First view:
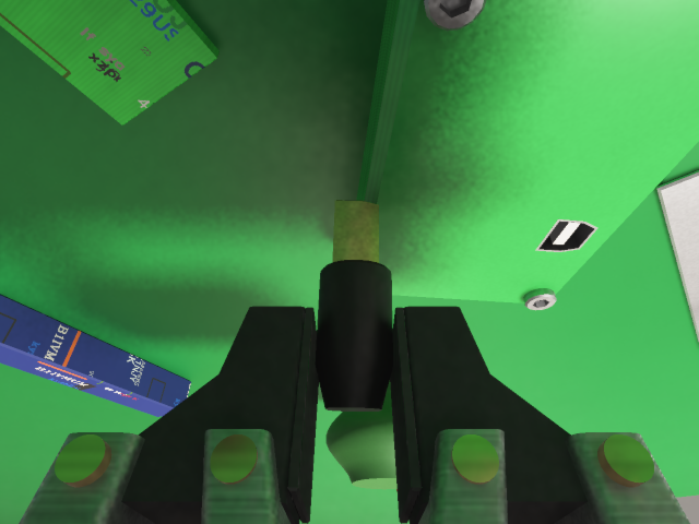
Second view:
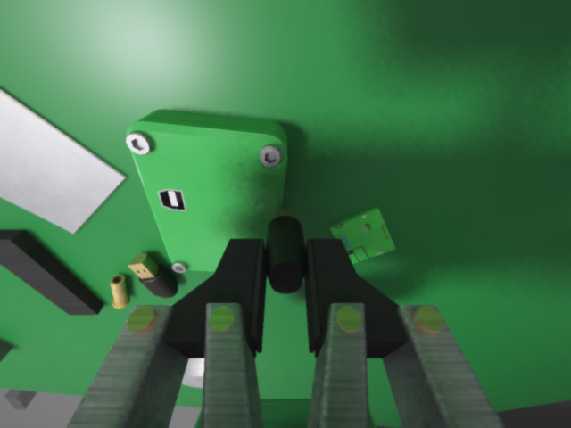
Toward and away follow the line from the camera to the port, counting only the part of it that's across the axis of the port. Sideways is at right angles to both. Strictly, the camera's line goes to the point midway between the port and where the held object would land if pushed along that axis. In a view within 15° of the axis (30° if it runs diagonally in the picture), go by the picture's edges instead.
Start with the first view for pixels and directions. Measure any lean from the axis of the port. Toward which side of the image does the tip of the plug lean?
Right

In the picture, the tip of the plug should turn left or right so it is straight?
left

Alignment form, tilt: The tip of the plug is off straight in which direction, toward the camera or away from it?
The tip is off straight by 13° toward the camera.

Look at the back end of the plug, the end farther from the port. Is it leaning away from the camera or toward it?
Away

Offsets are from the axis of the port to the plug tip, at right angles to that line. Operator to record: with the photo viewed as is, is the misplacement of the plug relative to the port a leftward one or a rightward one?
Leftward

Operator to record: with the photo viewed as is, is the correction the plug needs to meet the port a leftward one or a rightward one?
Rightward

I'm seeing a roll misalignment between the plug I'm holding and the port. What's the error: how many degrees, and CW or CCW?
6° CCW

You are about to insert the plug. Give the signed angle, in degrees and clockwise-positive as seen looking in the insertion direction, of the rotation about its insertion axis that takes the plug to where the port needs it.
+6°

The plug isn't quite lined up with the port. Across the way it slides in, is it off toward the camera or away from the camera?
toward

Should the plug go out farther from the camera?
Yes

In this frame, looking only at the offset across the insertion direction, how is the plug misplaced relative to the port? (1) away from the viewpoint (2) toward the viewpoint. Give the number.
2
